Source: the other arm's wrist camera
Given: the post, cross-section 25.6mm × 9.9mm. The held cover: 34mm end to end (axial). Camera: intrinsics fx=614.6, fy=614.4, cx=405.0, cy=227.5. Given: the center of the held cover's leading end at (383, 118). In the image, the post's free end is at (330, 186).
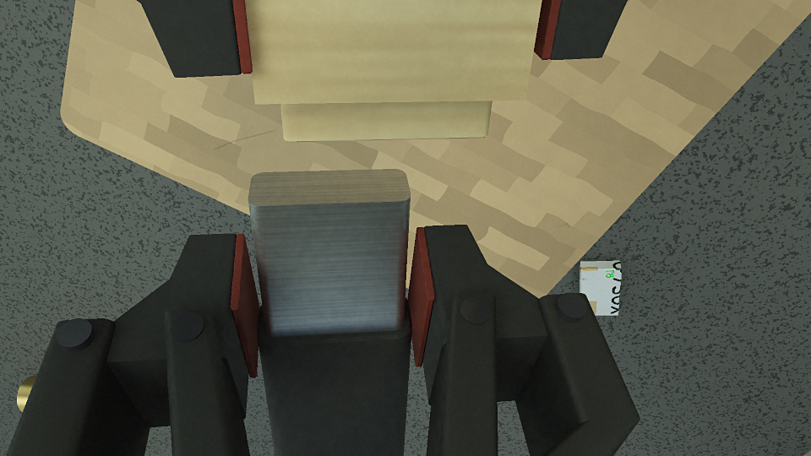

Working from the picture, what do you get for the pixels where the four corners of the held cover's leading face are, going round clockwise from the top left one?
(287, 100), (469, 97), (489, 138), (283, 143)

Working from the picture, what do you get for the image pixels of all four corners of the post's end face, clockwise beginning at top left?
(252, 172), (405, 168), (412, 201), (246, 206)

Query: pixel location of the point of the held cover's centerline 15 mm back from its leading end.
(385, 21)

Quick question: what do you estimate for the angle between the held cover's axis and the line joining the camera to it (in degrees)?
64°

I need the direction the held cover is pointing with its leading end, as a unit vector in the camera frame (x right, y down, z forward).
[-0.04, 0.81, 0.59]

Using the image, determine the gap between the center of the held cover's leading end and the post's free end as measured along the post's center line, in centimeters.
1.11 cm

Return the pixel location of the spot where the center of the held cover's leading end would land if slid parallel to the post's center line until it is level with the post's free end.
(382, 179)

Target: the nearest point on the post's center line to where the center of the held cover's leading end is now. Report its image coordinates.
(327, 124)

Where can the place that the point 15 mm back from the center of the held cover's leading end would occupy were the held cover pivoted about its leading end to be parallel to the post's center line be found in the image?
(385, 21)

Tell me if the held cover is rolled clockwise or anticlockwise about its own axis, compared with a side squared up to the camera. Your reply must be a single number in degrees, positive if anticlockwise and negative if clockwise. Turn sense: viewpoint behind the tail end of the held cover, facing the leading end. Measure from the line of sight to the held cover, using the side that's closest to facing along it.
6

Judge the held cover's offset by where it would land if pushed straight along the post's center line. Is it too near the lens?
No

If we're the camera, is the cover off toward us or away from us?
away from us

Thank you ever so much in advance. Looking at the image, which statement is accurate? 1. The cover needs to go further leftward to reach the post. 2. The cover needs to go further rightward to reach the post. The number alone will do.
1

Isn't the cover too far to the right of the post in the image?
Yes
